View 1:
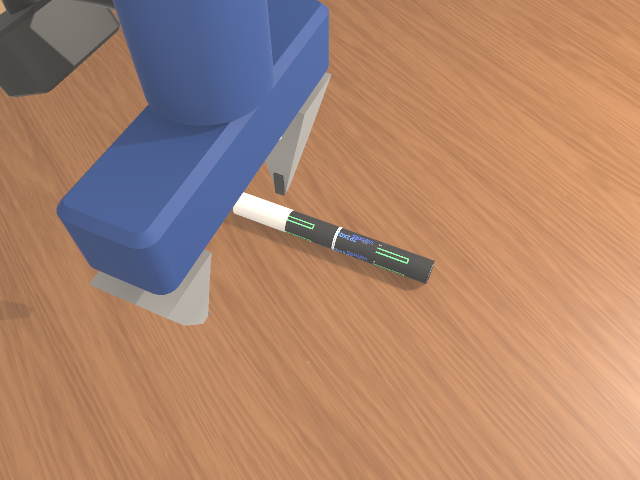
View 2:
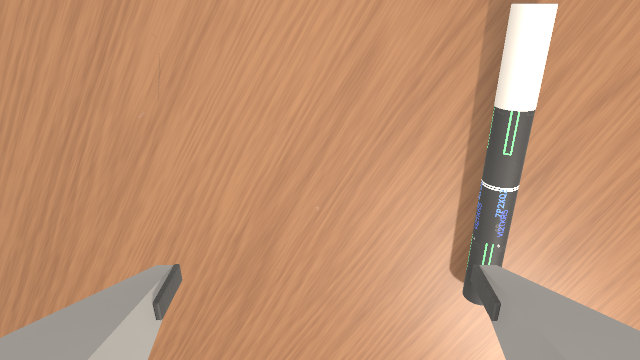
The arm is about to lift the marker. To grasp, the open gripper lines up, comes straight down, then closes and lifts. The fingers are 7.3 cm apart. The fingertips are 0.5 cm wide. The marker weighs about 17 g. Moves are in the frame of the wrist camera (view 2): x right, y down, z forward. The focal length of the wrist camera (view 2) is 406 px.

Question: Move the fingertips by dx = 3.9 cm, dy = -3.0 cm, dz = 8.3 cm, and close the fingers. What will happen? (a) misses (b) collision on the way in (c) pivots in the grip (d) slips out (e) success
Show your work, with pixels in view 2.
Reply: Open fingertips: (328, 166) and (488, 165)
Their height above the table: 0.7 cm
Way in: a finger hits the marker at (504, 177).
Answer: b
